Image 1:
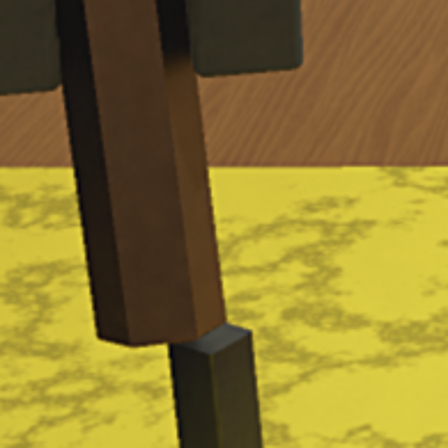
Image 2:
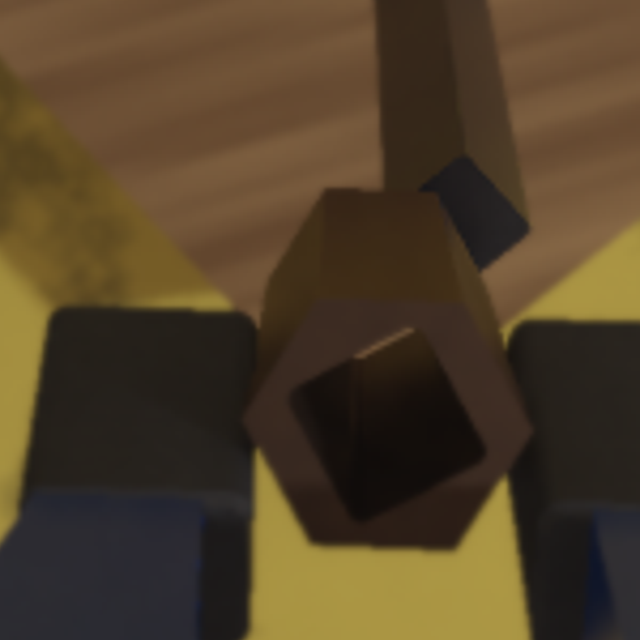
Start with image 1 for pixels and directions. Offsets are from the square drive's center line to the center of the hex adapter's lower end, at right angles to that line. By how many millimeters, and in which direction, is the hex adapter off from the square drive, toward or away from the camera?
3.1 mm toward the camera
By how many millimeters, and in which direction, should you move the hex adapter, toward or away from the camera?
3.1 mm away from the camera
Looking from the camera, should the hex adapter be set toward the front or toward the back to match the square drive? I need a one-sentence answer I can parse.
It should be set toward the back.
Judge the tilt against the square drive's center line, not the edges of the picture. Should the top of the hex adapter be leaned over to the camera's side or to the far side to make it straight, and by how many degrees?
To the camera's side, 12 degrees.
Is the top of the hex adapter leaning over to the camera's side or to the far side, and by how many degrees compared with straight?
To the far side, 12 degrees.
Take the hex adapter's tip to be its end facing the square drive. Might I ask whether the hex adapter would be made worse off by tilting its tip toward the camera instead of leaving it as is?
Yes
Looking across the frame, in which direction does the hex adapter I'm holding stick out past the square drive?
To the left.
